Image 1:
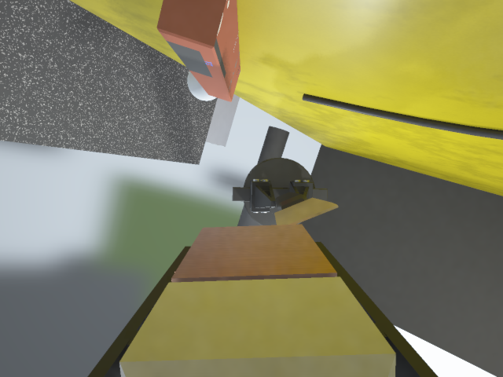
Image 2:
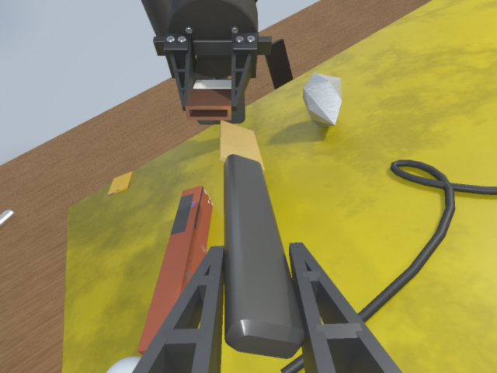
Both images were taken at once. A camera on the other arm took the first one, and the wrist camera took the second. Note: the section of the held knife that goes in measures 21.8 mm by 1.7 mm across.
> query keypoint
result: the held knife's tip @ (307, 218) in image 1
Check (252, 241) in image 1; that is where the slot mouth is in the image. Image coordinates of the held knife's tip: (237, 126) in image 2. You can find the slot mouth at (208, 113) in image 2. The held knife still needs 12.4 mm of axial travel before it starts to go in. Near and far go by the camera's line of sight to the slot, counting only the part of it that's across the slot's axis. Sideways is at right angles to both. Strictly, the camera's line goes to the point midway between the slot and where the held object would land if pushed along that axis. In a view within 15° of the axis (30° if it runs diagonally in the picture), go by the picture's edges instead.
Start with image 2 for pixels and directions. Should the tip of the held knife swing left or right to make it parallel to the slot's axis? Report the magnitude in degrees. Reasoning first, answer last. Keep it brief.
Tip at (237, 126)
50 mm back along its center line: (241, 157)
If it were straight, that would be at (235, 168)
The difference has a component of 4.1 px right
At about 2.03 px/mm, that's 4.1 / 2.03 = 2.0 mm
Its rear end leans asin(2.0 / 50) = 2° that way, so its tip points left
So: 2 degrees right
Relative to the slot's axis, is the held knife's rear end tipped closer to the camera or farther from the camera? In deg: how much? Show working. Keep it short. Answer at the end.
Tip at (237, 126)
50 mm back along its center line: (241, 157)
If it were straight, that would be at (235, 168)
The difference has a component of 11.2 px closer to the camera
At about 1.75 px/mm, that's 11.2 / 1.75 = 6.4 mm
Its rear end leans asin(6.4 / 50) = 7° that way, so its tip points farther from the camera
So: 7 degrees closer
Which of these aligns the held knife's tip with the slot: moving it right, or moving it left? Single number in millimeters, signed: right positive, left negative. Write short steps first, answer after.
Tip at (237, 126), slot at (208, 113)
Gap along the axis ≈ 12.4 mm
Pushed straight in, it lands at (237, 118)
Its miss has a component of 29.4 px right
Scale that way ≈ 1.51 px/mm
Offset = 29.4 / 1.51 = 19.5 mm
So: -19.5
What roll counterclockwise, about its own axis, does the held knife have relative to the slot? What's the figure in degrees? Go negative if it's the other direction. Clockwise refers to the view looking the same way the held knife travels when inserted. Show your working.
Across its tip, its midline runs from (220, 120) to (253, 131)
Matched to the slot, that would run from (219, 126) to (254, 125)
So it's rolled about 21° clockwise
So: -21
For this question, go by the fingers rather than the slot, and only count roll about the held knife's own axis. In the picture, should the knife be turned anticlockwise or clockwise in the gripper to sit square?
anticlockwise
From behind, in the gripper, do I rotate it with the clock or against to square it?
against
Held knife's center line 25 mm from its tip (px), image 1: (300, 212)
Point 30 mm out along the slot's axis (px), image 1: (251, 219)
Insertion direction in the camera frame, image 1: [-0.01, 0.14, -0.99]
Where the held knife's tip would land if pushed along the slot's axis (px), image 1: (315, 227)
